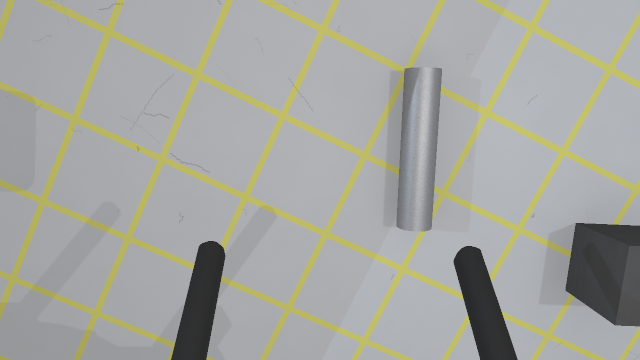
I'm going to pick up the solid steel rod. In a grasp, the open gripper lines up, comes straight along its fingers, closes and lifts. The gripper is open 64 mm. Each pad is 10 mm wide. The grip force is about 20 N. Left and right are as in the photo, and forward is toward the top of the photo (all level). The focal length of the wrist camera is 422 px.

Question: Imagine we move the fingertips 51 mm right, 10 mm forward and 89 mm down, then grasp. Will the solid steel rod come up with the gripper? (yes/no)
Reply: no

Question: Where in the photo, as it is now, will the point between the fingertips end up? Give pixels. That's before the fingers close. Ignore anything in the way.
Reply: (431, 170)

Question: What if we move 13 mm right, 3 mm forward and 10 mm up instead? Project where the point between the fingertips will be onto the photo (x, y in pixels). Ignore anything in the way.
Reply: (392, 251)

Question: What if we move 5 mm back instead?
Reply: (340, 268)
